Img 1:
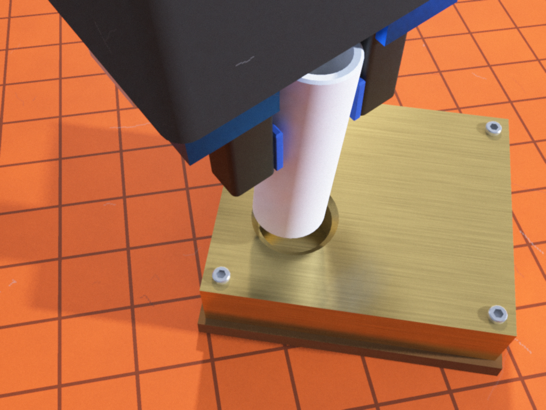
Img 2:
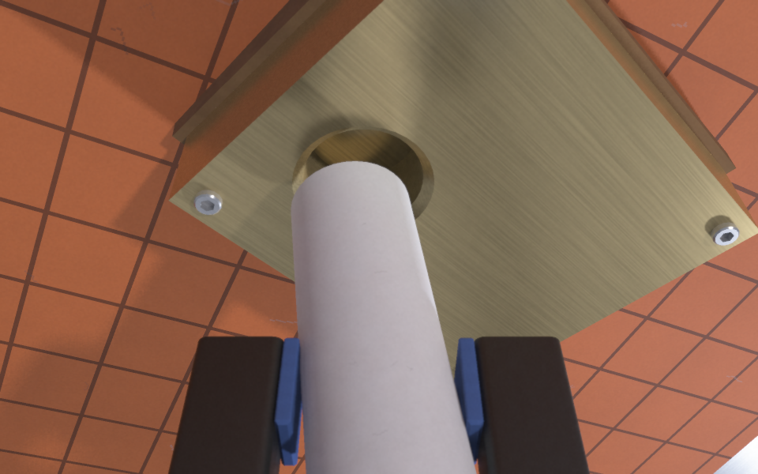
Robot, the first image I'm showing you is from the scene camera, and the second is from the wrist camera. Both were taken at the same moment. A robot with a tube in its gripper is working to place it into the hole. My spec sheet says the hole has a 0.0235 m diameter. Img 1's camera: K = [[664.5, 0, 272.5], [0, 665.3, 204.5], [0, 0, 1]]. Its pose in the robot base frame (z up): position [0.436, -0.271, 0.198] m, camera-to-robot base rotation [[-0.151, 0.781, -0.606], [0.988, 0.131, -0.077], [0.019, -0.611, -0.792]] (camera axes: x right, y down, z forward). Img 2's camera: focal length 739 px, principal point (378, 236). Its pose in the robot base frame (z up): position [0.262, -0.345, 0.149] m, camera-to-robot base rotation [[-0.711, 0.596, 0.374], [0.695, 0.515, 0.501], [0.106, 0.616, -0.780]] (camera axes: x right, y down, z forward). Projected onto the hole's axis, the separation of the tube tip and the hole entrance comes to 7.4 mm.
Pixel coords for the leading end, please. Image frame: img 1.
(288, 207)
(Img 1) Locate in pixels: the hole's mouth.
(295, 216)
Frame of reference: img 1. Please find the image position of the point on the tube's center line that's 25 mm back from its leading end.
(297, 155)
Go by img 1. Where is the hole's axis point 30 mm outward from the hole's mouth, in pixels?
(298, 161)
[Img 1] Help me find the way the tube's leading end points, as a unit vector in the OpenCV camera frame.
[-0.08, 0.57, 0.82]
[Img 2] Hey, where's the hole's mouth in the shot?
(363, 185)
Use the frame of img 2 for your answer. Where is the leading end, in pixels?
(350, 209)
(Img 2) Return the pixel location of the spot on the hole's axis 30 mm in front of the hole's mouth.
(365, 300)
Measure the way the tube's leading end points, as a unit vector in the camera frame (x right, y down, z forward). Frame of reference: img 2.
[-0.12, -0.67, 0.73]
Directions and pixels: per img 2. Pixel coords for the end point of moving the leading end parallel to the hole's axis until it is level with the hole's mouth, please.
(350, 184)
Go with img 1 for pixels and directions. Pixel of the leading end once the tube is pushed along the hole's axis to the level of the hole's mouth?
(288, 219)
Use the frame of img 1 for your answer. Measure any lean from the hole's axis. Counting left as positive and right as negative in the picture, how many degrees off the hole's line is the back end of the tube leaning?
-4.1°
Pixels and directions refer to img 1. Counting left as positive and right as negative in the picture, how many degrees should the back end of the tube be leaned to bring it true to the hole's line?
4.1°
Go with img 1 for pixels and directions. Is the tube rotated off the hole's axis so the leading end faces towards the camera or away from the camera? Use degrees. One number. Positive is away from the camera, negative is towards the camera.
-4.0
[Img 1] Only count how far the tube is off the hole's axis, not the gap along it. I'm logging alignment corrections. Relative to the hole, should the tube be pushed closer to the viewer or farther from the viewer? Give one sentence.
It should be pushed farther from the viewer.
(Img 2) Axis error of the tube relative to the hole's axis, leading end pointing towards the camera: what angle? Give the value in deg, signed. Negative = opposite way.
-0.4
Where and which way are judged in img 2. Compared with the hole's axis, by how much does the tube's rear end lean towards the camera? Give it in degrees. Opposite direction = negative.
+0.4
